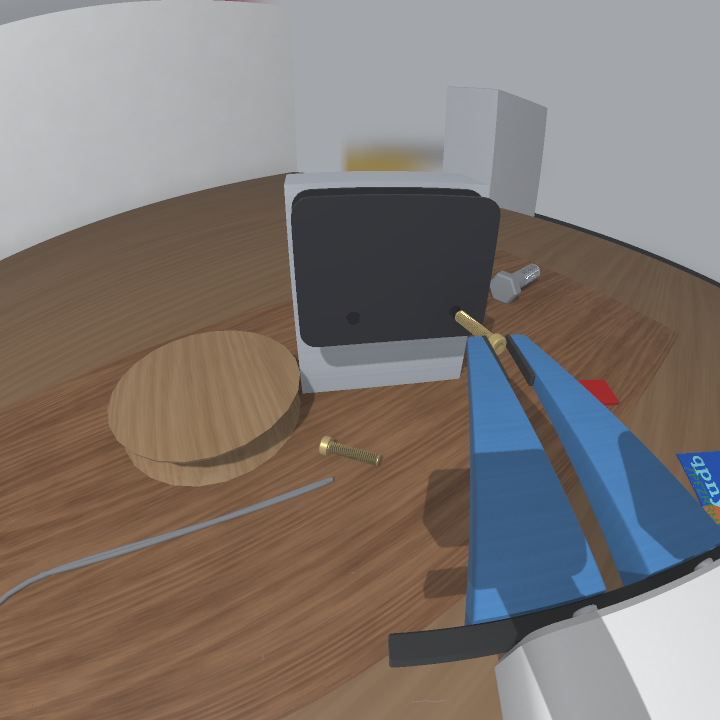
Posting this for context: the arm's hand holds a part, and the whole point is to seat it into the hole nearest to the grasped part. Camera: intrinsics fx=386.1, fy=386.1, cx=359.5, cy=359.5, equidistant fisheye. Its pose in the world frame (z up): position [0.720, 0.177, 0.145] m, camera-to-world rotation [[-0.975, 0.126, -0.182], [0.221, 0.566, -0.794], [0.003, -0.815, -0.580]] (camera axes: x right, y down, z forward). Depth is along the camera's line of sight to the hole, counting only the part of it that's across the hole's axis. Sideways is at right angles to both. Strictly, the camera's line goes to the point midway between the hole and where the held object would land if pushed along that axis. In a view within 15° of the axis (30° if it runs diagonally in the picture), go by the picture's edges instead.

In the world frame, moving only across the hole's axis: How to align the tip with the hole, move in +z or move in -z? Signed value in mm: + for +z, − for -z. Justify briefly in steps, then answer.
Move right ≈ -0.5 mm, along [-0.77, 0.06, 0.63]
Move away from the camera ≈ 0.3 mm, along [-0.63, 0.05, -0.78]
z: -0.5 × 0.63 + 0.3 × -0.78 = -0.5 mm
Answer: -0.5
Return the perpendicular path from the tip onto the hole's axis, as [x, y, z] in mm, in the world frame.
[0.2, 0.0, -0.6]
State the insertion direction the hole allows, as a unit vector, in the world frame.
[-0.08, -1.00, 0.00]
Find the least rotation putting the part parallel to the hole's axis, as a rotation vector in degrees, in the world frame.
[1, 0, -16]
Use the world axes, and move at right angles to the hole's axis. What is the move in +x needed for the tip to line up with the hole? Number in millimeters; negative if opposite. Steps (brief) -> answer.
Move right ≈ -0.5 mm, along [-0.77, 0.06, 0.63]
Move away from the camera ≈ 0.3 mm, along [-0.63, 0.05, -0.78]
x: -0.5 × -0.77 + 0.3 × -0.63 = 0.2 mm
Answer: 0.2
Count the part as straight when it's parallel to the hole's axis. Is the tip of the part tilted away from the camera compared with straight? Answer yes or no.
no
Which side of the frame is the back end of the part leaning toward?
Right
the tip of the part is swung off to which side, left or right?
left
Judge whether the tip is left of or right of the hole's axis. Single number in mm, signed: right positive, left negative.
0.5
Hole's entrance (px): (455, 312)
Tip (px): (459, 315)
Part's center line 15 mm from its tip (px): (479, 331)
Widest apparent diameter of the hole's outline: 14 px
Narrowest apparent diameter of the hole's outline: 11 px
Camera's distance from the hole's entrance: 18.8 cm
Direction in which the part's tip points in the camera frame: [-0.42, -0.54, 0.73]
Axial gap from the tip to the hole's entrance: 4.8 mm
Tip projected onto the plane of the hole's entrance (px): (455, 310)
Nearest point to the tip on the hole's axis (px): (458, 316)
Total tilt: 16 degrees
